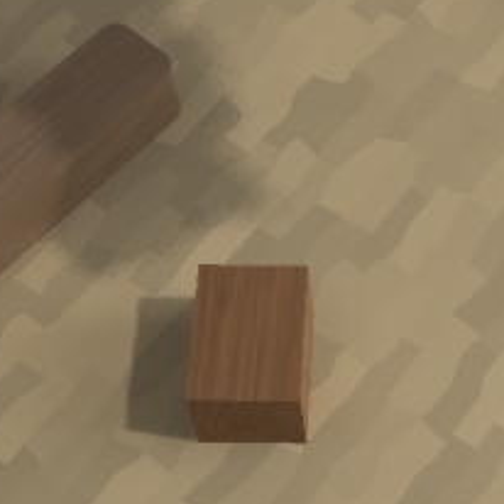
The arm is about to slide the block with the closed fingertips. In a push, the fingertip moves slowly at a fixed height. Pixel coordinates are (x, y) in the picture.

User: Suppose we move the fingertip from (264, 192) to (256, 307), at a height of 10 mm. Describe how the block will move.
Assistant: It slides along with almost no turn.
